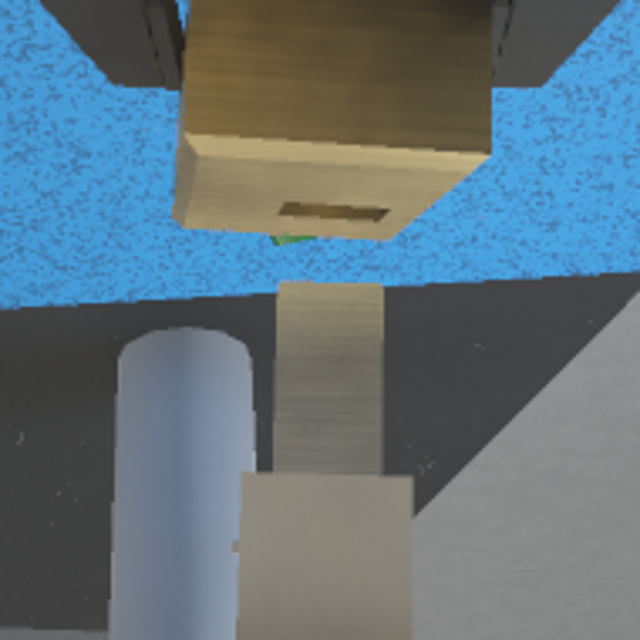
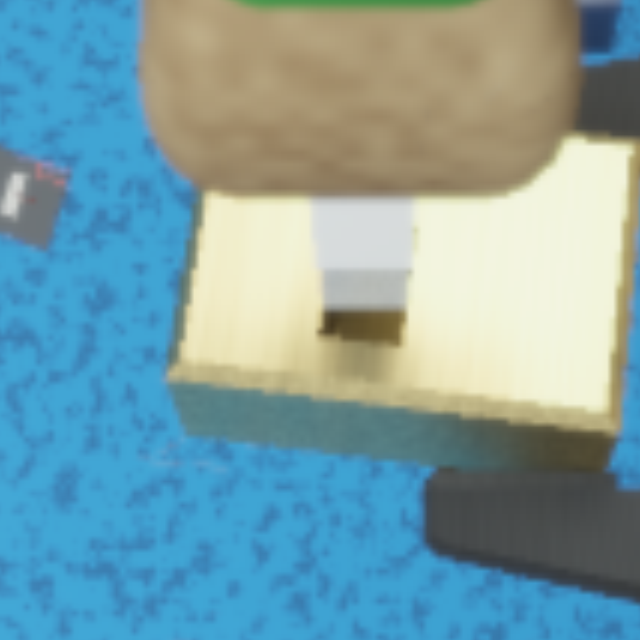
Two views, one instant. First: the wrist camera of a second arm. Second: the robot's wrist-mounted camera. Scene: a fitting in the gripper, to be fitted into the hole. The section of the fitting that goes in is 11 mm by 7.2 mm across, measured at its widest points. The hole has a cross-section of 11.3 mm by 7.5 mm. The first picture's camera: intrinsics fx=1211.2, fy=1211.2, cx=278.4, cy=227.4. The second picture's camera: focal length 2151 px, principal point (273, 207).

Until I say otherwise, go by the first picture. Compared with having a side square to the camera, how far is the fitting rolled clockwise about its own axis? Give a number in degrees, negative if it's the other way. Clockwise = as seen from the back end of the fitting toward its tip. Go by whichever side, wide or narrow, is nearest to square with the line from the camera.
2

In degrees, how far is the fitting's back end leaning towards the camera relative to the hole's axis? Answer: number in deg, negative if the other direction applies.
1

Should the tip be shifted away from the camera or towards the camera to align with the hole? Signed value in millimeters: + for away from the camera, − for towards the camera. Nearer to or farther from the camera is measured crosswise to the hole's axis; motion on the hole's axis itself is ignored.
0.0

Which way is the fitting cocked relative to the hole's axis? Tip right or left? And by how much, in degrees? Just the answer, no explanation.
1 degree left

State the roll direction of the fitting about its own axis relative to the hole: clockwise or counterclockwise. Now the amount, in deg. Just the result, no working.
7 degrees counterclockwise
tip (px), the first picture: (329, 287)
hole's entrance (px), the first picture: (333, 212)
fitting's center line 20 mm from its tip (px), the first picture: (325, 479)
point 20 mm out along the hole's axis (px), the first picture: (326, 399)
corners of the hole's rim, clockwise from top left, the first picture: (284, 201), (392, 208), (378, 221), (276, 215)
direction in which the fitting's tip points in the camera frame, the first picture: [0.03, -0.98, 0.20]
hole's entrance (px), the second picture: (368, 280)
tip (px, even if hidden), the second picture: (365, 247)
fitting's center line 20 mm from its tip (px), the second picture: (363, 161)
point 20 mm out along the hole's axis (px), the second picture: (362, 198)
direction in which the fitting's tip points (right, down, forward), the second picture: [0.05, 0.35, 0.94]
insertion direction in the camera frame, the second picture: [0.06, 0.36, 0.93]
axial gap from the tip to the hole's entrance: 8.2 mm
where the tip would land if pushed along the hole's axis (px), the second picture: (367, 279)
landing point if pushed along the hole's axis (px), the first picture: (332, 212)
